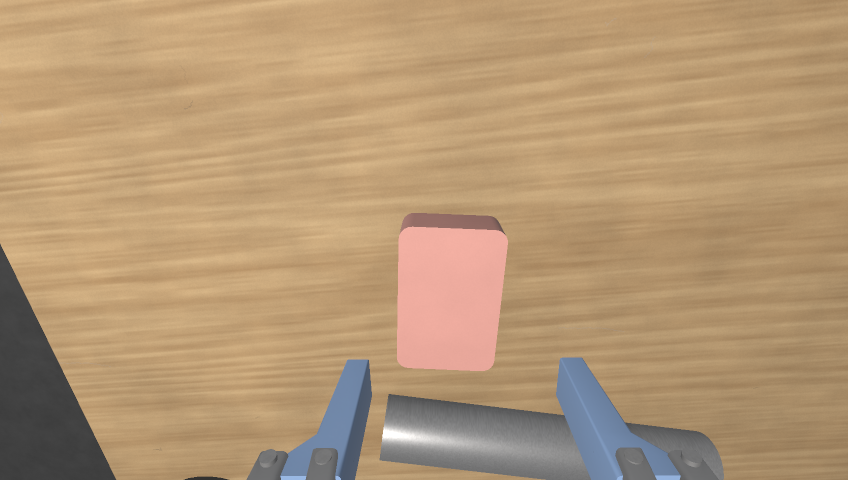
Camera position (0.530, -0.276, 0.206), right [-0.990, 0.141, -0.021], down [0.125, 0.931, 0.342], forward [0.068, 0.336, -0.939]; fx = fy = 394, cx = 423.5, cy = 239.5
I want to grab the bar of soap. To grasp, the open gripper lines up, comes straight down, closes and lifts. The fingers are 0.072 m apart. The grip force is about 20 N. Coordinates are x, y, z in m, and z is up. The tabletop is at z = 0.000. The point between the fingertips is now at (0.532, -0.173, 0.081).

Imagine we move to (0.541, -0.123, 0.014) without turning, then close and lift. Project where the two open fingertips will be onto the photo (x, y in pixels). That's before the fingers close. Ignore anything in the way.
(388, 372) and (510, 371)

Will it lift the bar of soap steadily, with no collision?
No
